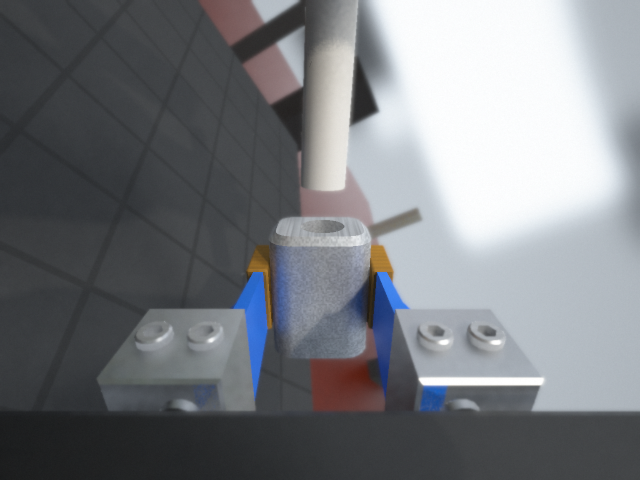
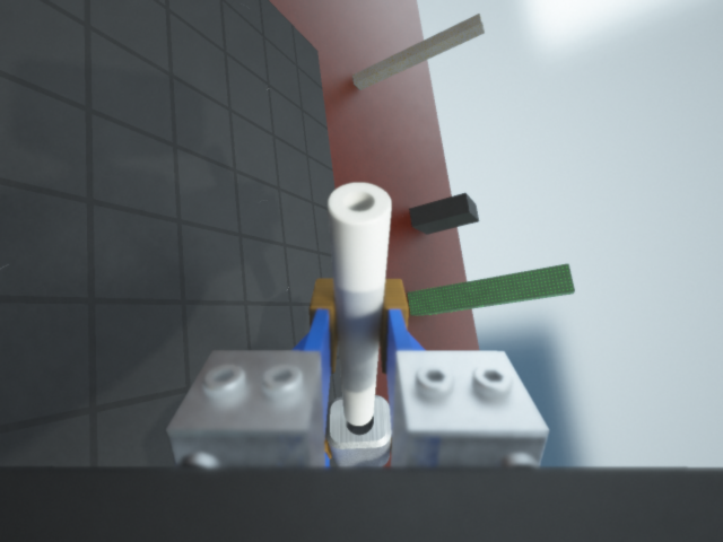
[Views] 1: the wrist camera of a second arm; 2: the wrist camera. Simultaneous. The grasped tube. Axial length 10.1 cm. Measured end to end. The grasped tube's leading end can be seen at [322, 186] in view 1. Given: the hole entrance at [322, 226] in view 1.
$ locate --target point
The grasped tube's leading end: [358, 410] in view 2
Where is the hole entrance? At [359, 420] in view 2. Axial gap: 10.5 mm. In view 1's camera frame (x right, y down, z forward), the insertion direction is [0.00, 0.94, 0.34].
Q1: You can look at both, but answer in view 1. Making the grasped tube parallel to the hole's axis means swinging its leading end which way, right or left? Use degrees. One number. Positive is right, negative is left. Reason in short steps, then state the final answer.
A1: Leading end at [322, 186]
30 mm back along its center line: [329, 51]
If it were straight, that would be at [322, 51]
The difference has a component of 6.4 px right
At about 4.52 px/mm, that's 6.4 / 4.52 = 1.4 mm
Its rear end leans asin(1.4 / 30) = 3° that way, so its leading end points left
Answer: +3
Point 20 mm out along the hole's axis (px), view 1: [322, 147]
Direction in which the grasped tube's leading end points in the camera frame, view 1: [-0.05, 0.94, 0.34]
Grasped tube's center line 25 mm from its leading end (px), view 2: [358, 382]
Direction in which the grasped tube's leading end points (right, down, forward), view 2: [-0.01, 0.64, 0.77]
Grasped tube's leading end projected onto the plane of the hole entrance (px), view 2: [359, 420]
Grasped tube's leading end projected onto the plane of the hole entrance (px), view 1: [322, 226]

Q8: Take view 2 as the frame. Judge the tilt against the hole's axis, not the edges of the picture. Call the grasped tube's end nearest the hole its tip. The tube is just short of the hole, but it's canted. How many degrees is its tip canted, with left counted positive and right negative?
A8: +3°

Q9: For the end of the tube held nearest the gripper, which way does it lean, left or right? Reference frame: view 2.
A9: right
